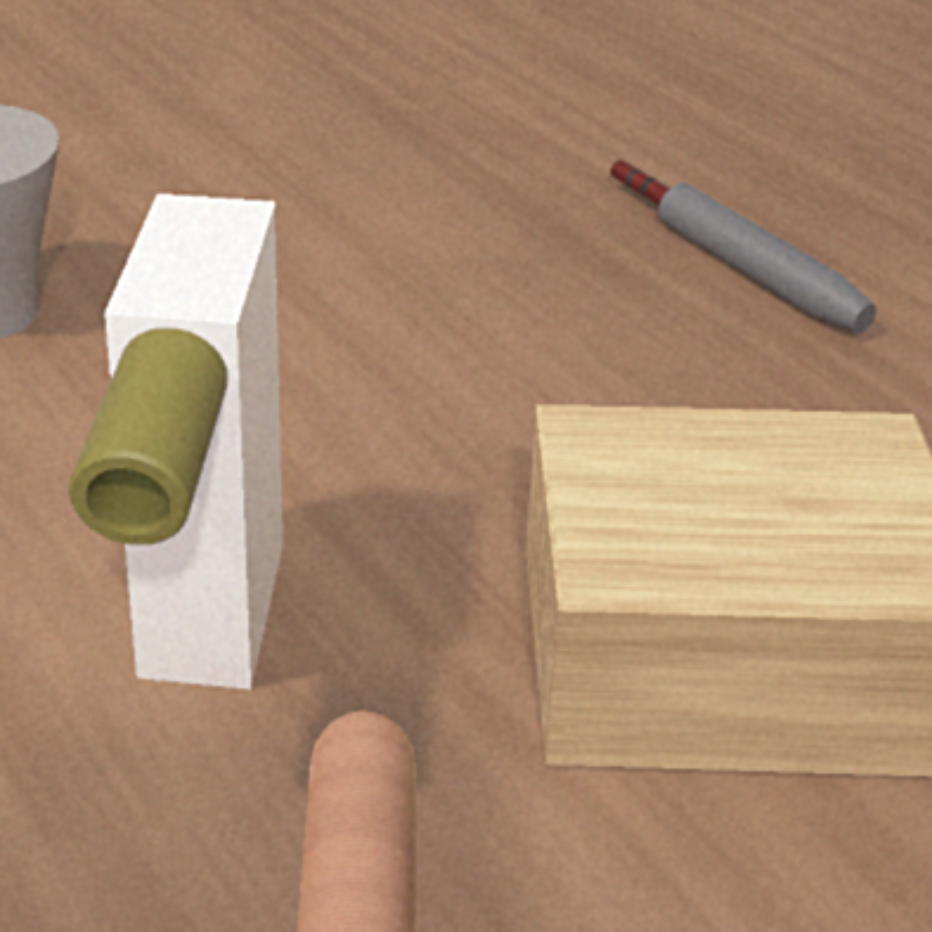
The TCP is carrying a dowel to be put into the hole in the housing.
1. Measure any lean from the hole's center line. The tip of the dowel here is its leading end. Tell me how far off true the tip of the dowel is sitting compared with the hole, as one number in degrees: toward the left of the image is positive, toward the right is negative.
4.1°
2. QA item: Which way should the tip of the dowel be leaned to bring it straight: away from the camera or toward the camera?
The tip should be leaned 2.4° toward the camera.
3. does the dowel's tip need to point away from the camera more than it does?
no
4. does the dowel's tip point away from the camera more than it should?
yes
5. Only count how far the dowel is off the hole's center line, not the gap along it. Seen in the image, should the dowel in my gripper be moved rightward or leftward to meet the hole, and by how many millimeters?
Leftward, 22.5 mm
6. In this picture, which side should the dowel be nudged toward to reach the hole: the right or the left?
It should be nudged toward the left.
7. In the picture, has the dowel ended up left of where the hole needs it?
No
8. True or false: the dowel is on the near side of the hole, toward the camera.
True
